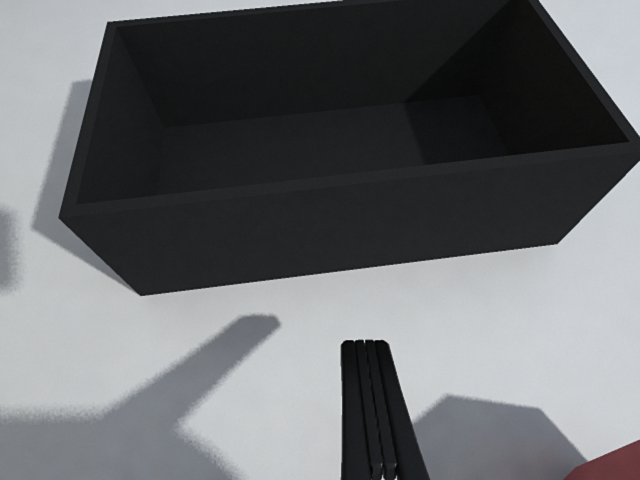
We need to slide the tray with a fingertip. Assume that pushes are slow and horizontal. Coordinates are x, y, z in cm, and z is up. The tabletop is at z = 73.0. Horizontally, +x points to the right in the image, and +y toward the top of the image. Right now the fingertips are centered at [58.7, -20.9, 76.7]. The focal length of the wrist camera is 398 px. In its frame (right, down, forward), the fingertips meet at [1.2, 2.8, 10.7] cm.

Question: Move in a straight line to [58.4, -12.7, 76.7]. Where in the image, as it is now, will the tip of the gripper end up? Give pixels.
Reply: [344, 125]

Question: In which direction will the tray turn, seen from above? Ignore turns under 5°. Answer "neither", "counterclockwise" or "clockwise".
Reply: neither

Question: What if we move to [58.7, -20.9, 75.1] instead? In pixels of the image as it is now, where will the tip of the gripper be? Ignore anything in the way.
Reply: [360, 360]

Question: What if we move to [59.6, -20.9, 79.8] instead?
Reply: [424, 301]

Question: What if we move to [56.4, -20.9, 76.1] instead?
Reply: [284, 352]

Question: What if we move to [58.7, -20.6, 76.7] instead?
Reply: [363, 331]

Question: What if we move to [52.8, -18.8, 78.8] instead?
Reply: [133, 241]
